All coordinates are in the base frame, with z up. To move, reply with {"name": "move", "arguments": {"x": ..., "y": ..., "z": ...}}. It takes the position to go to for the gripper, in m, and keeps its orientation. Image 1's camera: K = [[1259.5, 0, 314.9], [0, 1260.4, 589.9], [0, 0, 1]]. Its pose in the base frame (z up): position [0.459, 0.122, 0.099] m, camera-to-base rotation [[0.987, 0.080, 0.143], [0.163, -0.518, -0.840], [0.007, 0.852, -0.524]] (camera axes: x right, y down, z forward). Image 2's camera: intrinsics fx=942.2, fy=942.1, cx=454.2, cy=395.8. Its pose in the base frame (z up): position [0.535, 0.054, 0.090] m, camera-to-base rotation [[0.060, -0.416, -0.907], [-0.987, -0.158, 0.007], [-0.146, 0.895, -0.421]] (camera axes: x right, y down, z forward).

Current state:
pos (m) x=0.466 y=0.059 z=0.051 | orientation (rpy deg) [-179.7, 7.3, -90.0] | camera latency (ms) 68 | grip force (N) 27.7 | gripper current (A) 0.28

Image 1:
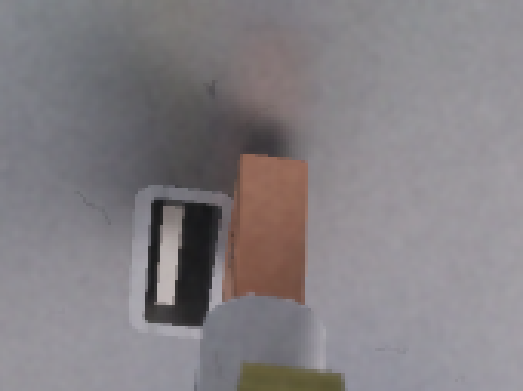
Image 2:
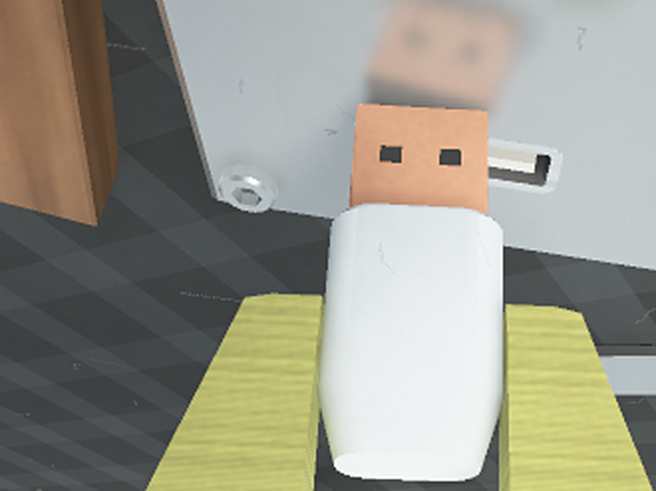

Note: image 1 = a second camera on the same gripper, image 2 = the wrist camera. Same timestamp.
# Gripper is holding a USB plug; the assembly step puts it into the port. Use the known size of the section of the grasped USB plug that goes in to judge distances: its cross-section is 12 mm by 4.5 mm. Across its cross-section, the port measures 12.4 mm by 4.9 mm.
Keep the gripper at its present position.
{"name": "move", "arguments": {"x": 0.466, "y": 0.059, "z": 0.051}}
